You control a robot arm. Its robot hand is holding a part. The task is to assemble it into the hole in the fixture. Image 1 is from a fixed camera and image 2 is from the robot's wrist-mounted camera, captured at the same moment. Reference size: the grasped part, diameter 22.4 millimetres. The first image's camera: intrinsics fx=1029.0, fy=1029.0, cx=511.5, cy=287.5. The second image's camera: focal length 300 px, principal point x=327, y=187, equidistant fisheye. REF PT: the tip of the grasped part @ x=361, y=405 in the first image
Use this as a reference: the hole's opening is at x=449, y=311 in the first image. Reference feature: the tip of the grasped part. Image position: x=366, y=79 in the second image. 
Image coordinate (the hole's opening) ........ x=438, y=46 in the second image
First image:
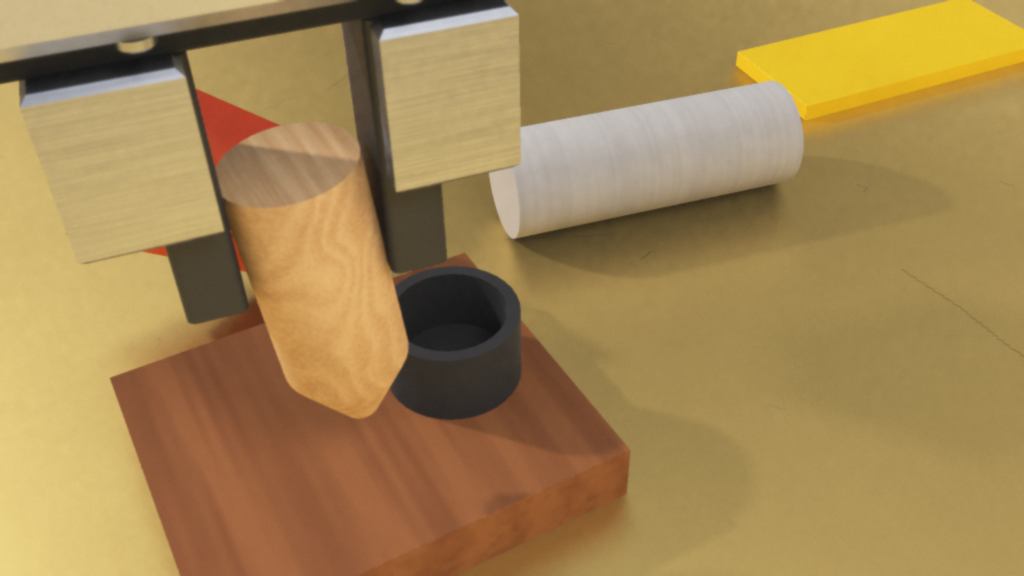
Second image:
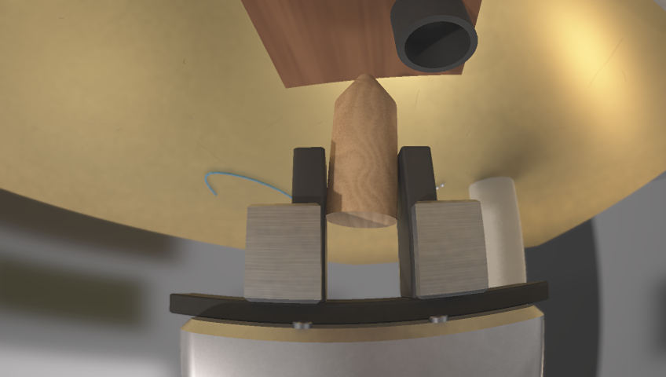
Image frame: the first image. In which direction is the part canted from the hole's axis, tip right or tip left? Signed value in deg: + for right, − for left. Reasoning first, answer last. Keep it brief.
Tip at x=361, y=405
50 mm back along its center line: x=294, y=186
If it were straight, that would be at x=325, y=182
The difference has a component of 31.2 px left
At about 6.6 px/mm, that's 31.2 / 6.6 = 4.7 mm
Its tail end leans asin(4.7 / 50) = 5° that way, so its tip points right
So: 5

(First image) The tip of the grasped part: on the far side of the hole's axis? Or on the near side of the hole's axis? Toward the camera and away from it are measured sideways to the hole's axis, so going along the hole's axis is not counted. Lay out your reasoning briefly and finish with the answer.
The first image: tip at x=361, y=405, hole at x=449, y=311
The second image: tip at x=366, y=79, hole at x=438, y=46
Let g be the gap along the axis, d the offset away from the first image's camera, and s the offset to the right in the first image
s ≈ -19.1 mm
In the first image it looks -16.1 mm out along the axis: 0.75 g + 0.66 d + 0.04 s = -16.1
In the second image it looks 4.9 mm out along the axis: 0.74 g - 0.53 d + 0.42 s = 4.9
Solving: g = 0.5 mm, d = -23.8 mm
So: near side
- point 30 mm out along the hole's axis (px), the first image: x=440, y=191
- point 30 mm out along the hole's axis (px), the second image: x=457, y=120
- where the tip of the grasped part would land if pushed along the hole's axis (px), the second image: x=366, y=78
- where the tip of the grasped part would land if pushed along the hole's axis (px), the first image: x=361, y=406
